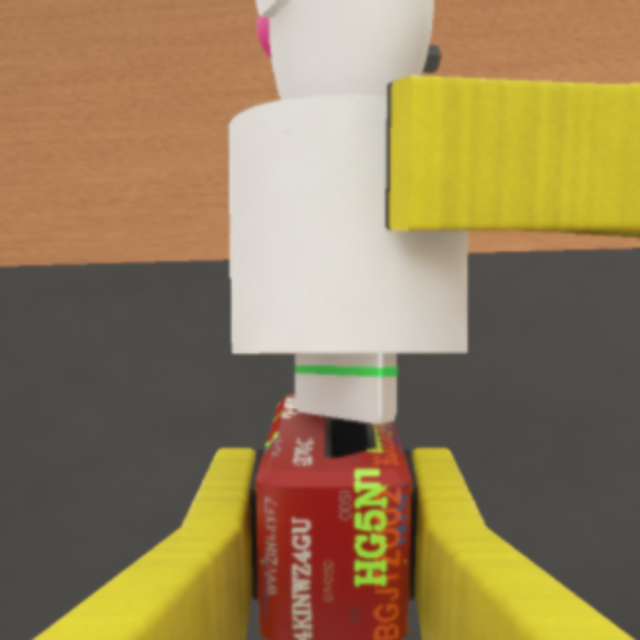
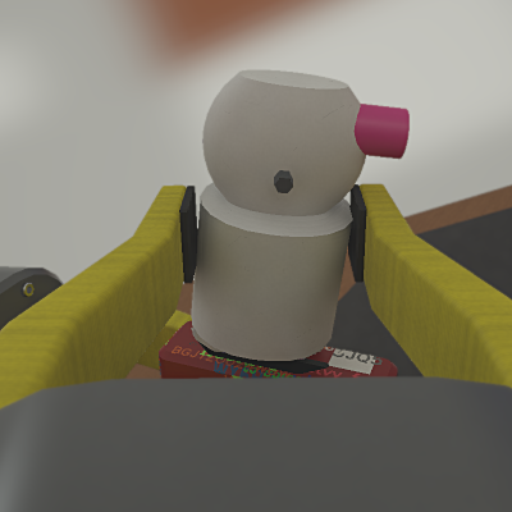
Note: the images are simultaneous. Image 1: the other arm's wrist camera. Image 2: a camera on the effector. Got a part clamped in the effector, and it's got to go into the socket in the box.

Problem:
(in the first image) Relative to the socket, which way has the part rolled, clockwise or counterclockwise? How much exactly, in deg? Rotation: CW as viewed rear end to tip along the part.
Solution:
counterclockwise, 21°
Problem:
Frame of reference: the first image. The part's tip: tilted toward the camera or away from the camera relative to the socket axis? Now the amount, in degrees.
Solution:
toward, 7°
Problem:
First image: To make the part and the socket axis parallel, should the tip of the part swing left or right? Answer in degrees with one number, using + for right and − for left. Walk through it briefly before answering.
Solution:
Tip at (349, 416)
50 mm back along its center line: (347, 79)
If it were straight, that would be at (350, 71)
The difference has a component of 2.3 px left
At about 6.87 px/mm, that's 2.3 / 6.87 = 0.3 mm
Its rear end leans asin(0.3 / 50) = 0° that way
Final answer: 0
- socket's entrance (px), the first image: (349, 430)
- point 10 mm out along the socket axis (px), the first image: (349, 365)
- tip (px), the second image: (258, 349)
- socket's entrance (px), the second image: (257, 356)
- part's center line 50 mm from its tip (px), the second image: (280, 178)
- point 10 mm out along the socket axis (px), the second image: (257, 324)
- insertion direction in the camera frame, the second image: [0.01, 0.93, 0.38]
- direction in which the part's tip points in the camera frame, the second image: [-0.12, 0.90, 0.41]
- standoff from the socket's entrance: 2.1 mm
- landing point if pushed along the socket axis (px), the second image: (258, 356)
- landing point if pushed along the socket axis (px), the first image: (348, 430)
